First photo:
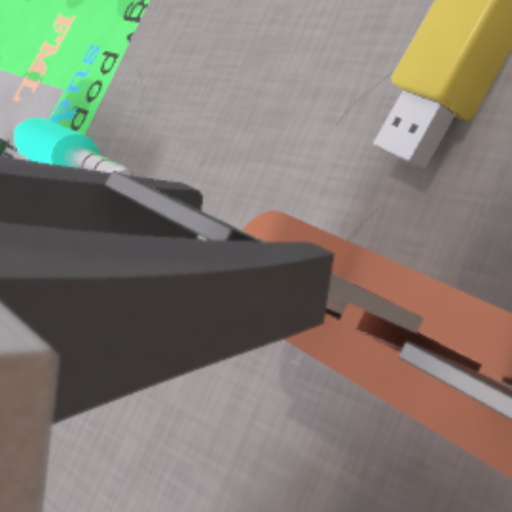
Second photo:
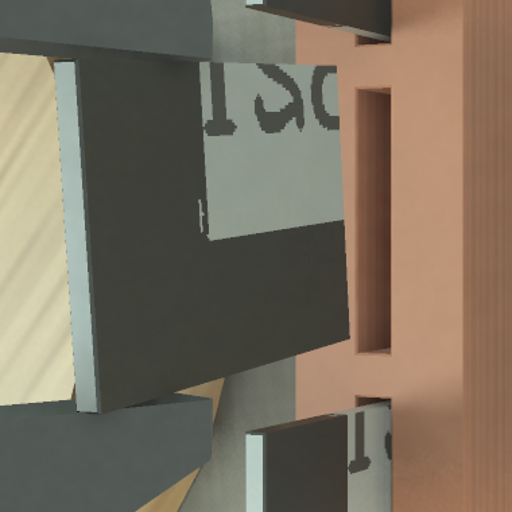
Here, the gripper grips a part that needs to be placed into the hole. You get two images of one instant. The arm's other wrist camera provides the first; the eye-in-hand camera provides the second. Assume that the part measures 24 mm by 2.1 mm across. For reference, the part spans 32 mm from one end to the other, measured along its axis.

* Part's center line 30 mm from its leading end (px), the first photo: (178,212)

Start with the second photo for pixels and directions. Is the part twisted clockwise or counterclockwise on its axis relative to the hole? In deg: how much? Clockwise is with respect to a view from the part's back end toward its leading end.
0°
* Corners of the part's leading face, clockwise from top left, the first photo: (307,260), (425,318), (417,333), (300,274)
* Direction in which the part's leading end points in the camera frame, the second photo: [0.36, -0.09, 0.93]
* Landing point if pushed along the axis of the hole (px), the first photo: (417,321)
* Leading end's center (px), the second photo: (334,203)
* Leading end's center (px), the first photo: (359,295)
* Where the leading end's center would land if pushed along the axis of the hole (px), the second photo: (401,205)

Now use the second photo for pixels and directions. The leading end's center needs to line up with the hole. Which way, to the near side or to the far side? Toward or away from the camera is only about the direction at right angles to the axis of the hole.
Far side

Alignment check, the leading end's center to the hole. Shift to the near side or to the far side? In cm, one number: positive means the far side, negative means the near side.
0.31
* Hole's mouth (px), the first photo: (414,345)
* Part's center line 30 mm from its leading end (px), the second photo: (96,235)
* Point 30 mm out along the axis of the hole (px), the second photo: (170,218)
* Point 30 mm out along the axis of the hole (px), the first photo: (246,272)

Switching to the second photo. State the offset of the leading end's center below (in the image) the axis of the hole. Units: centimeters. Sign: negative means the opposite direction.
-0.15
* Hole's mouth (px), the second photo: (373,220)
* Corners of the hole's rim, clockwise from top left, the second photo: (356,88), (390,87), (390,354), (356,353)

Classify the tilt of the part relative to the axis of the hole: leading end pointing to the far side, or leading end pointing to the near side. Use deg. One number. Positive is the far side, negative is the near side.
0

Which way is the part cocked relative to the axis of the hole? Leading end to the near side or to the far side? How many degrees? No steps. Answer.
0°
